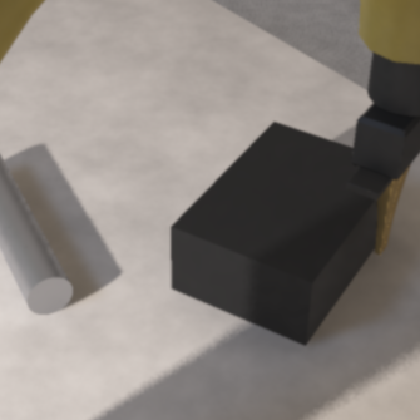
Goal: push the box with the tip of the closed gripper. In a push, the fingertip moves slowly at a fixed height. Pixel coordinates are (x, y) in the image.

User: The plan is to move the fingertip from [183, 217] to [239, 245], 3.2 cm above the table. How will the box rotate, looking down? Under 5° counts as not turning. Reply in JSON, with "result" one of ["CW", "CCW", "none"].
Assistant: {"result": "CCW"}
